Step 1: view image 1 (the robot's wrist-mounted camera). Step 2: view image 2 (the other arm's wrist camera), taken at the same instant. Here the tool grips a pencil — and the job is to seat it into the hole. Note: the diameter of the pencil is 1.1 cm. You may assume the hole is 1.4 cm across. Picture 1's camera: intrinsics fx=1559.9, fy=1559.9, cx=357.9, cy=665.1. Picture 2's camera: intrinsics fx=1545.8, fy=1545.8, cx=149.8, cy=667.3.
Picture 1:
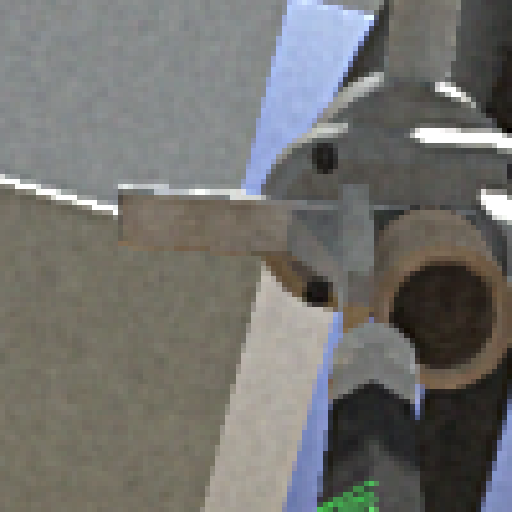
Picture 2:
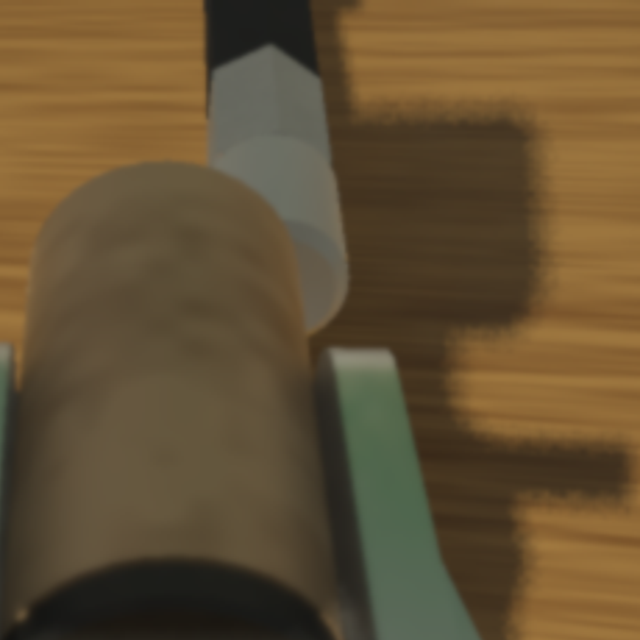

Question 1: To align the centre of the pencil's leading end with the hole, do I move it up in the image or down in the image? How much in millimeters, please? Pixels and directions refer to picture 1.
up, 5 mm
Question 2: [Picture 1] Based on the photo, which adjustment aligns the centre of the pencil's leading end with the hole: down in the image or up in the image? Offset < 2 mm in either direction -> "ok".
up
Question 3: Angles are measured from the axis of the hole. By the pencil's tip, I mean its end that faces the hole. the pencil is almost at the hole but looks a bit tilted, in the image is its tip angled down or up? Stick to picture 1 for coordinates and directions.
its tip is angled up.
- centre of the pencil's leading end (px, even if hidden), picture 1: [373, 363]
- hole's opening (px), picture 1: [443, 317]
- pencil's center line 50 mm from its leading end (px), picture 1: [370, 484]
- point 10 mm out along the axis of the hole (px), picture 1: [447, 332]
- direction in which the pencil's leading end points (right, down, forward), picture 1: [0.01, -0.42, 0.91]
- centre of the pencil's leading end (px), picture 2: [277, 290]
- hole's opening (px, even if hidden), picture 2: [163, 283]
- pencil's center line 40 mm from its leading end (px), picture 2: [258, 51]
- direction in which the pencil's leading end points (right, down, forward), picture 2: [-0.01, 0.73, -0.68]
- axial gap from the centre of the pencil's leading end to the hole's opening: 7 mm
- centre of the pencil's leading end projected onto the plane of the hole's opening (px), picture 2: [283, 345]
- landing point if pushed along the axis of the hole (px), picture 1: [372, 352]
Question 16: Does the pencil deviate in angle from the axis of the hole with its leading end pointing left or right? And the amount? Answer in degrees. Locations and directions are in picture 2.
left, 1 degree
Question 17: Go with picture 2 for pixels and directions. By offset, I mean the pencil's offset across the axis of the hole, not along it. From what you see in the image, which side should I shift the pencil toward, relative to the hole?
The left
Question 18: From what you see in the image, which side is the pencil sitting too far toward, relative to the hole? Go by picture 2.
The right
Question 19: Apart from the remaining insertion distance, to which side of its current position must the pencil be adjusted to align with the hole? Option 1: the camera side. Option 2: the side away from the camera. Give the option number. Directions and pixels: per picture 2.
1
